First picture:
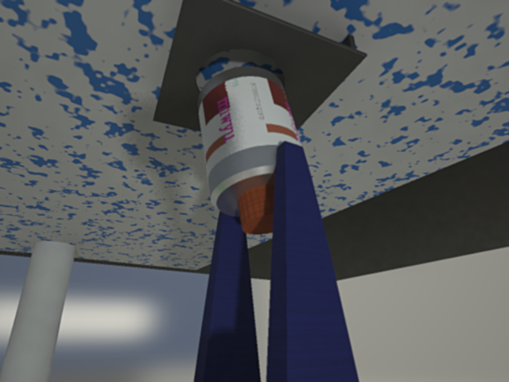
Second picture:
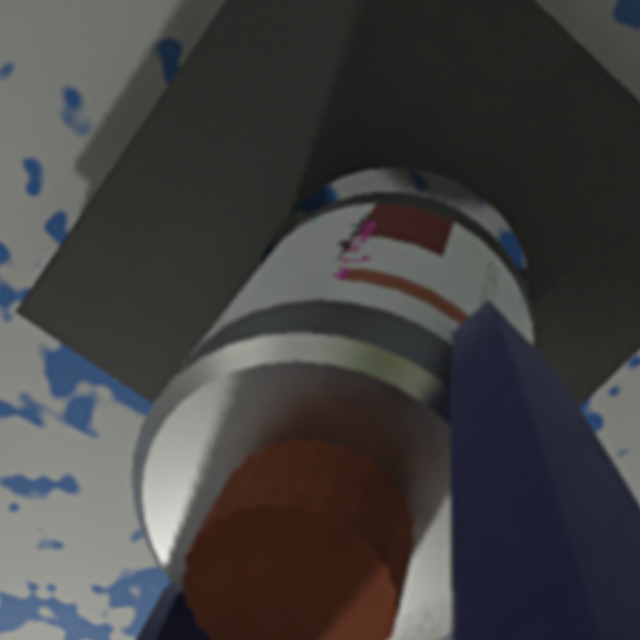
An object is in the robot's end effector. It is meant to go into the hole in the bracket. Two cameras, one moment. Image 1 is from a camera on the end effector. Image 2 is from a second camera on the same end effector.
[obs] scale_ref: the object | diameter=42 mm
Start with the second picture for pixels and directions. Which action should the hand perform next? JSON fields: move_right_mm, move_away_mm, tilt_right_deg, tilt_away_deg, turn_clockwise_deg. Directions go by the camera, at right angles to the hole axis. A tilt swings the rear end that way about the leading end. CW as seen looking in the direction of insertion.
{"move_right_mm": 0.0, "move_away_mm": 0.2, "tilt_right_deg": 10, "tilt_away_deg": 1, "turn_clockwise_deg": 0}
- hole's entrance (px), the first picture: [240, 85]
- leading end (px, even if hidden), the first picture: [240, 98]
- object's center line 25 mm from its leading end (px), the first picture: [249, 139]
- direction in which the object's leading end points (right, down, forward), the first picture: [-0.18, -0.87, 0.45]
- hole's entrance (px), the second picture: [392, 308]
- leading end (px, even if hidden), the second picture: [394, 327]
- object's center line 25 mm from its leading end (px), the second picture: [365, 401]
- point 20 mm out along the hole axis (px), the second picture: [395, 360]
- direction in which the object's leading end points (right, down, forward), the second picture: [0.17, -0.50, 0.85]
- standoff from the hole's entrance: 0.83 cm
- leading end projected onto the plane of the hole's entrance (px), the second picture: [392, 306]
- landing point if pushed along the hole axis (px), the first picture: [240, 85]
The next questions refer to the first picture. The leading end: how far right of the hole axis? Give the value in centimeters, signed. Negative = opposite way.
0.00
